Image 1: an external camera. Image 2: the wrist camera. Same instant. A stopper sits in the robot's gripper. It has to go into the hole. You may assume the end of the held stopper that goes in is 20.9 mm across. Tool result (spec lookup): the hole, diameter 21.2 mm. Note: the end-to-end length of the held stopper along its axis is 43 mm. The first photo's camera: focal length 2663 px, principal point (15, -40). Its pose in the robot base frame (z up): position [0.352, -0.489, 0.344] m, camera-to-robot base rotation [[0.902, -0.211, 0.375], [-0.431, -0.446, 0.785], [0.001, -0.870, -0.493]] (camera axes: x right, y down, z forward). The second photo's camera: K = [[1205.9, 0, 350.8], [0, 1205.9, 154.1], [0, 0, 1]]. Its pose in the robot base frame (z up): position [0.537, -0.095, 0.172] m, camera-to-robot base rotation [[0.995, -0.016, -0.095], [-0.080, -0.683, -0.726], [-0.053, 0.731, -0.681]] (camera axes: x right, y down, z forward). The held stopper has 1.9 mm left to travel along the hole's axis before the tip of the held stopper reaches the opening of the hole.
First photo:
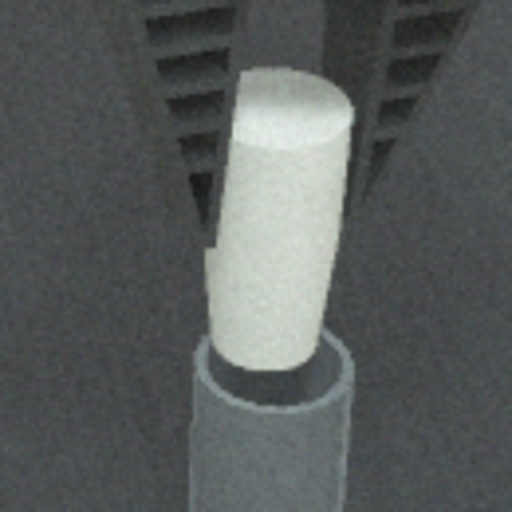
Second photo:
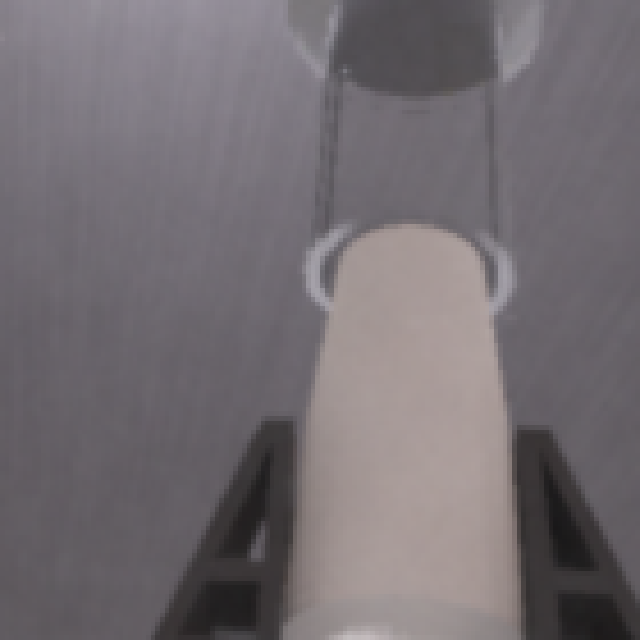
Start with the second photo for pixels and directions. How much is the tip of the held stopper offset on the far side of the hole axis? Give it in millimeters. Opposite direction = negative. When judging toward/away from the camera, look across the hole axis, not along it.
-4.1

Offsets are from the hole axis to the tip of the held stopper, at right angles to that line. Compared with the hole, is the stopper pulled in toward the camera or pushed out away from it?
Pulled in
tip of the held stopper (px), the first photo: (264, 338)
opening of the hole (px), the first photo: (274, 363)
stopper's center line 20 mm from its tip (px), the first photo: (270, 233)
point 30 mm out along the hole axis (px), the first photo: (284, 204)
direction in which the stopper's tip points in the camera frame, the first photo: [0.00, 0.87, 0.49]
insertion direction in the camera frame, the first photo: [0.00, 0.87, 0.49]
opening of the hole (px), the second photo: (408, 279)
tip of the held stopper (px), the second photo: (410, 270)
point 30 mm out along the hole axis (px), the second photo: (402, 516)
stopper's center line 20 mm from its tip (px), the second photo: (407, 424)
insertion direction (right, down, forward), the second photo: [0.05, -0.73, 0.68]
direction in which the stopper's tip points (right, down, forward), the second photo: [0.05, -0.73, 0.68]
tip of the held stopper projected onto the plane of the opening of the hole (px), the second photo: (411, 257)
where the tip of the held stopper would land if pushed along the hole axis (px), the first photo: (263, 347)
